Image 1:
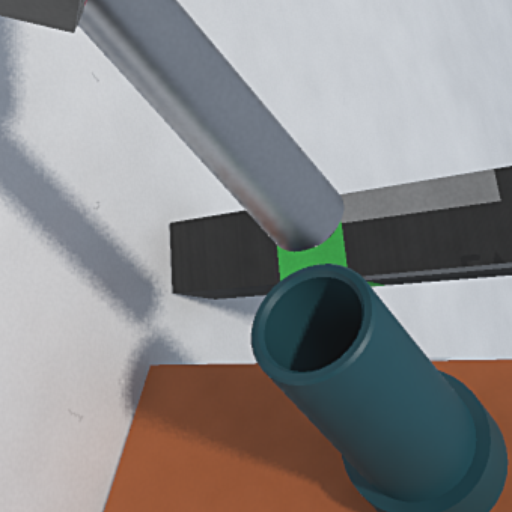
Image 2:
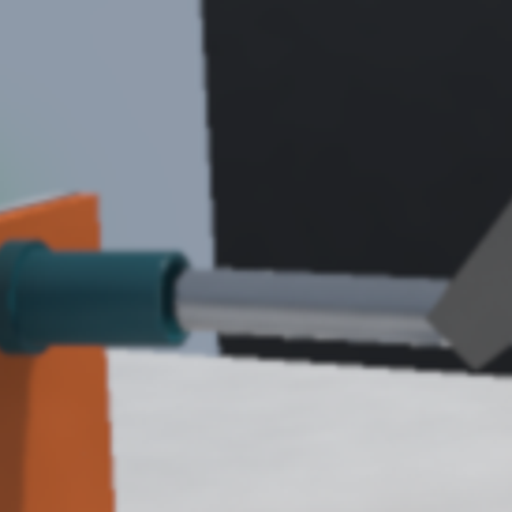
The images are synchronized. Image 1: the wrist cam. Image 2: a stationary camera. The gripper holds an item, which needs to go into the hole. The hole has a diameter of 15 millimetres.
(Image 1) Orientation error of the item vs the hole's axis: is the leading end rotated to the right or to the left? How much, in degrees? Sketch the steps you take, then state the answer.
Leading end at (311, 223)
30 mm back along its center line: (189, 83)
If it were straight, that would be at (196, 80)
The difference has a component of 6.6 px to the left
At about 7.56 px/mm, that's 6.6 / 7.56 = 0.9 mm
Its tail end leans asin(0.9 / 30) = 2° that way, so its leading end points to the right
=> Right, 2°

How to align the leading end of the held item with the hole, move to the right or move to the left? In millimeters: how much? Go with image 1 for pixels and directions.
Left, 9.1 mm

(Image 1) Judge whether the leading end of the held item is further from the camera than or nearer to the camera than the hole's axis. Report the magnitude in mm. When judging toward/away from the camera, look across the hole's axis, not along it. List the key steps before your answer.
Image 1: leading end at (311, 223), hole at (309, 319)
Image 2: leading end at (183, 298), hole at (177, 299)
Let g be the gap along the axis, d the offset away from image 1's camera, and s the offset to the right in image 1
s ≈ 9.1 mm
In image 1 it looks 9.3 mm out along the axis: 0.7 g + 0.71 d - 0.04 s = 9.3
In image 2 it looks 1.0 mm out along the axis: 0.91 g - 0.26 d - 0.31 s = 1.0
Solving: g = 6.3 mm, d = 7.4 mm
=> Further, 7.4 mm

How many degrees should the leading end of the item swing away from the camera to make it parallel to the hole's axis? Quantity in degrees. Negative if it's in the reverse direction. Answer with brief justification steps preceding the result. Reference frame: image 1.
If it were straight, the item would be seen about 49° from end-on
It's seen about 50° from end-on
Its tail end leans 50 - 49 = 1° further from the camera, so its leading end points nearer to the camera
=> 1
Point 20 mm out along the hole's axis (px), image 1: (231, 230)
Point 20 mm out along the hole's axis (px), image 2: (273, 300)
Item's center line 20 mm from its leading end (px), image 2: (282, 304)
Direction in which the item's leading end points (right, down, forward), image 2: [-0.91, -0.03, 0.40]
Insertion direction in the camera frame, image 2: [-0.91, 0.01, 0.41]
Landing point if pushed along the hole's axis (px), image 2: (152, 298)
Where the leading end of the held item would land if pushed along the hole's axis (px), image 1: (333, 250)
